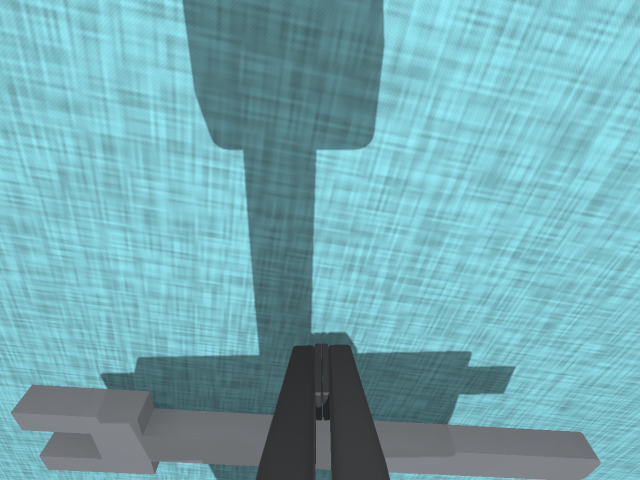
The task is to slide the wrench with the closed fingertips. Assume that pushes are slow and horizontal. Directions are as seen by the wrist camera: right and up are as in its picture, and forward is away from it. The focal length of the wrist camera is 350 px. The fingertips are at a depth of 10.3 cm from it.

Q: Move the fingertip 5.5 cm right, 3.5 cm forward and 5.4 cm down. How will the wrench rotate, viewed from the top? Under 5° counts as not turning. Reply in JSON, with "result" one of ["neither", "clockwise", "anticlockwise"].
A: {"result": "clockwise"}

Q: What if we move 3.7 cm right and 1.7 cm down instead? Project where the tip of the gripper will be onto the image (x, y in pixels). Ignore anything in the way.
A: (448, 414)

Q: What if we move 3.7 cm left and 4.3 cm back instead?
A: (107, 441)

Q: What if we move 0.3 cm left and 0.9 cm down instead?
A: (312, 386)

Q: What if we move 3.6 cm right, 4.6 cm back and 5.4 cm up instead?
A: (544, 115)
